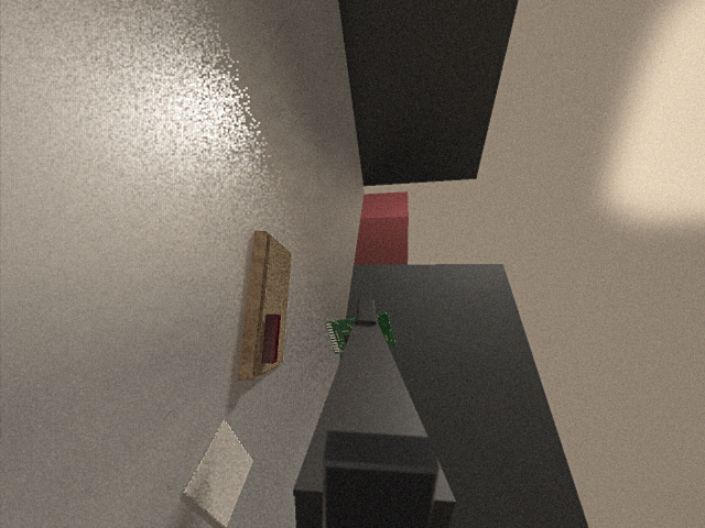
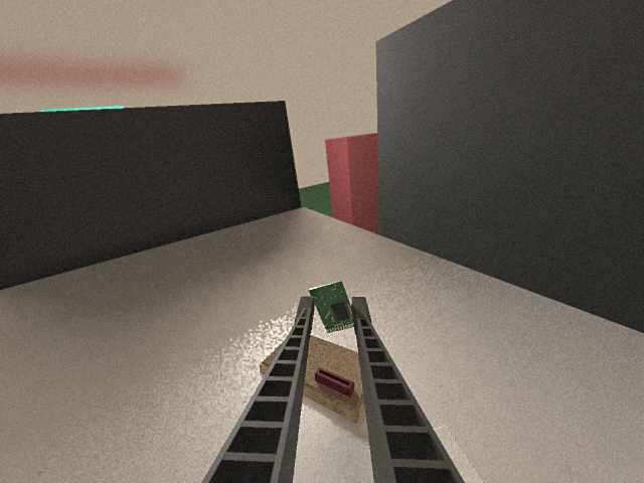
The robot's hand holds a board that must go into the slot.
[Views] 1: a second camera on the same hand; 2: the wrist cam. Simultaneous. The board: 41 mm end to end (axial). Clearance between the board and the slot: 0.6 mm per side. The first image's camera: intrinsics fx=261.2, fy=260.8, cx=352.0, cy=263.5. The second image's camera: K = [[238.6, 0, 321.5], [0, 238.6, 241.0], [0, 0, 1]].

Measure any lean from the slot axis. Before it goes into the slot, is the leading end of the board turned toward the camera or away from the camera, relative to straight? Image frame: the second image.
away
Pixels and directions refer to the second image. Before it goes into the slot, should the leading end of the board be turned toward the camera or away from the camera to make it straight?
toward
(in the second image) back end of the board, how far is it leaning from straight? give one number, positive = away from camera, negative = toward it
-7.8°
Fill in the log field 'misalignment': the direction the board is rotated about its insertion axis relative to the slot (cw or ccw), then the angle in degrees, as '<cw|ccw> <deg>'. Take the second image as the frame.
ccw 28.2
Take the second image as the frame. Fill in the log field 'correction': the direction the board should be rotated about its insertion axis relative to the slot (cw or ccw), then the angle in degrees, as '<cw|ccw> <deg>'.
cw 28.2
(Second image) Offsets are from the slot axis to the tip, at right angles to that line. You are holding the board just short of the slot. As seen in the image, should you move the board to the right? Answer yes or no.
No
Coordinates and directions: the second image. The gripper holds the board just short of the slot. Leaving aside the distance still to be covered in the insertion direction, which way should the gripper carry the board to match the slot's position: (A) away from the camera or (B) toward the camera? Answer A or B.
B
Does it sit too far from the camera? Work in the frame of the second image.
Yes.
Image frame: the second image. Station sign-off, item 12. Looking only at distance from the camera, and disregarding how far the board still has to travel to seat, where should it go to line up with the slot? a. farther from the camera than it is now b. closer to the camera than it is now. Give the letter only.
b
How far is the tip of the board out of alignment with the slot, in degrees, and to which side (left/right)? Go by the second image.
15.6 degrees, right
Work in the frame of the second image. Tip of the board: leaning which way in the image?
Right
